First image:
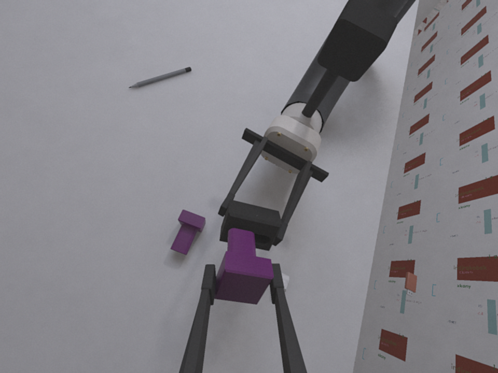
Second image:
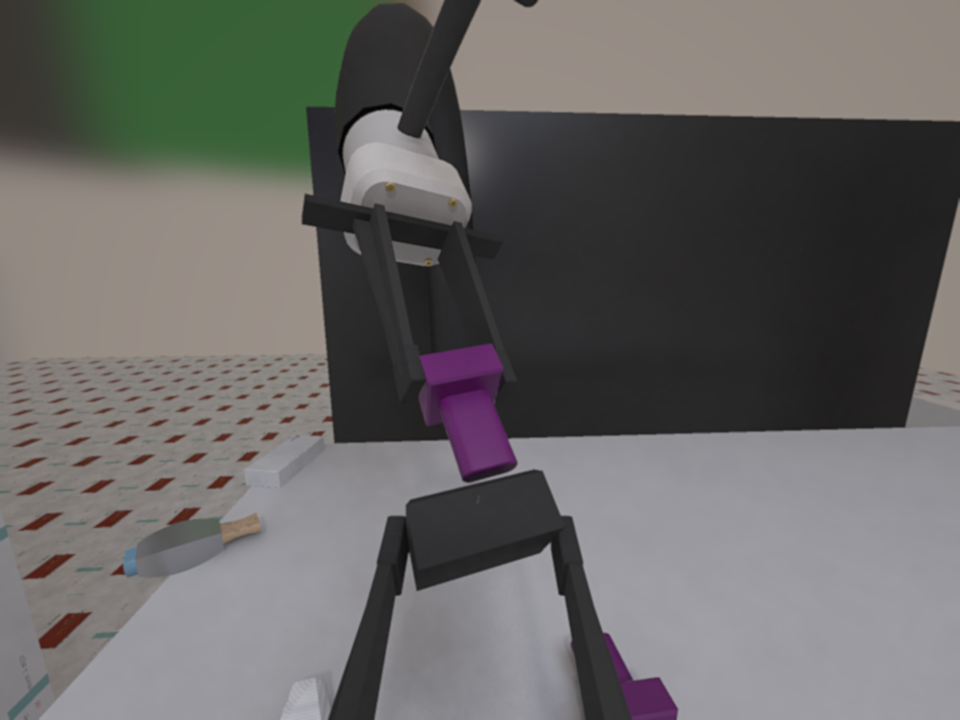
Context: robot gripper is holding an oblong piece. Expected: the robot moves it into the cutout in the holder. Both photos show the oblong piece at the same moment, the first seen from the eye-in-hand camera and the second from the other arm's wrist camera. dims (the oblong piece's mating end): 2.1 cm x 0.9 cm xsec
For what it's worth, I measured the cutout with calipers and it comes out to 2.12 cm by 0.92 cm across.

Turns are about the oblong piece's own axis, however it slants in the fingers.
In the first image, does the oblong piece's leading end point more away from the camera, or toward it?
Away

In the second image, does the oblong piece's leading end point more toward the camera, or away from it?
Toward

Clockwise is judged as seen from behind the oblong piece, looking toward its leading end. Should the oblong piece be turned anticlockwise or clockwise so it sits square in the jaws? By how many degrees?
Anticlockwise, 17.1 degrees
